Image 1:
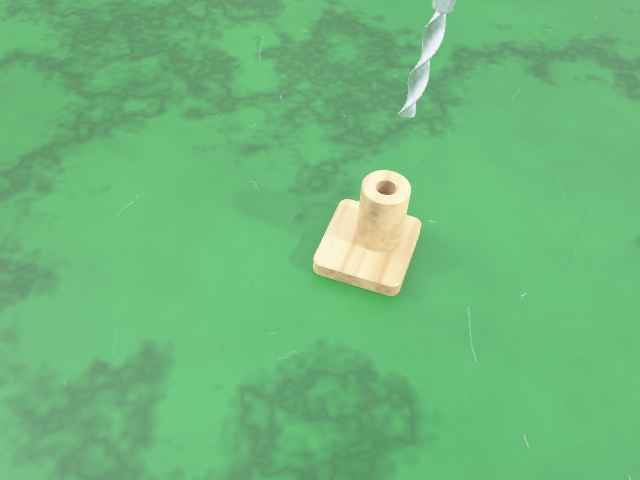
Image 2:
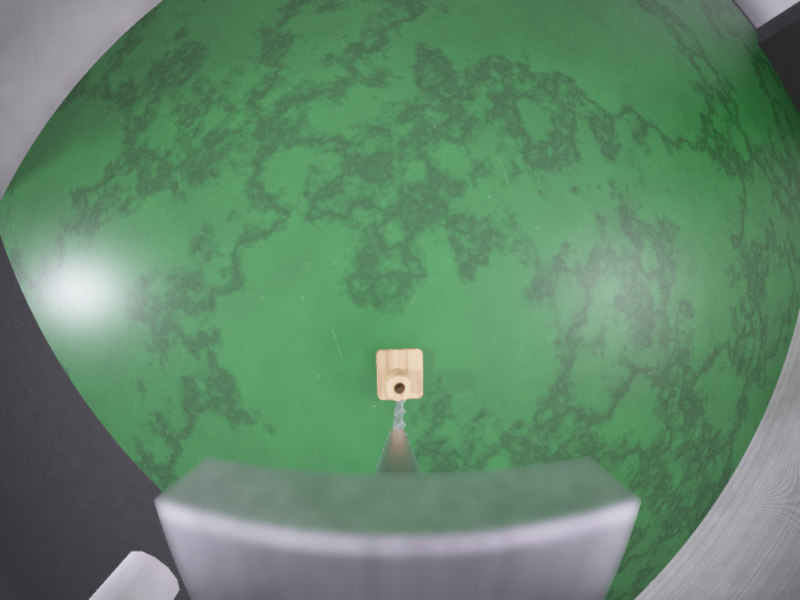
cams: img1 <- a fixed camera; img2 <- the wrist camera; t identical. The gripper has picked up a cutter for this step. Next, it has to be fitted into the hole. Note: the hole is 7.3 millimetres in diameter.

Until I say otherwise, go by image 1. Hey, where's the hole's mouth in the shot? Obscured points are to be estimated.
[386, 186]
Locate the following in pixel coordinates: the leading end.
[406, 115]
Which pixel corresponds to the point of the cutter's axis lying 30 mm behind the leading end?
[435, 27]
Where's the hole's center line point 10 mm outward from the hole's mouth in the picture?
[389, 164]
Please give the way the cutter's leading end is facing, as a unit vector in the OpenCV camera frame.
[-0.18, 0.70, 0.69]
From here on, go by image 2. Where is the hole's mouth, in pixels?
[399, 388]
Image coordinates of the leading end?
[400, 402]
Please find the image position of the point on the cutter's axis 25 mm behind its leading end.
[399, 422]
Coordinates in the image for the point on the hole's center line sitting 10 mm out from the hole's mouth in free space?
[401, 392]
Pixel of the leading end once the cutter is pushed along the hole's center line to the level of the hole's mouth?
[395, 388]
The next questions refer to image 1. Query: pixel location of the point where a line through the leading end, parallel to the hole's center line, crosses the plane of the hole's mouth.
[393, 188]
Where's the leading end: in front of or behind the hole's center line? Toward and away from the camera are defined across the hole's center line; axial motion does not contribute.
in front
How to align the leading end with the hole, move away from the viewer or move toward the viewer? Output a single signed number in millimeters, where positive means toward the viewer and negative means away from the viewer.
-0.8
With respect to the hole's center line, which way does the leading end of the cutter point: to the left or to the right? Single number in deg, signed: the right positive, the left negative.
-8
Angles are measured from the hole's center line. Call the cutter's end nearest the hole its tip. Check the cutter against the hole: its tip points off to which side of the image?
Left
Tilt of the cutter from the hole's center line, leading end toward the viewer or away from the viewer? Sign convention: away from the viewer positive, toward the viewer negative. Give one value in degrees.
-5
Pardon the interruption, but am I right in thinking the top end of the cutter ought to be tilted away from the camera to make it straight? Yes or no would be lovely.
No
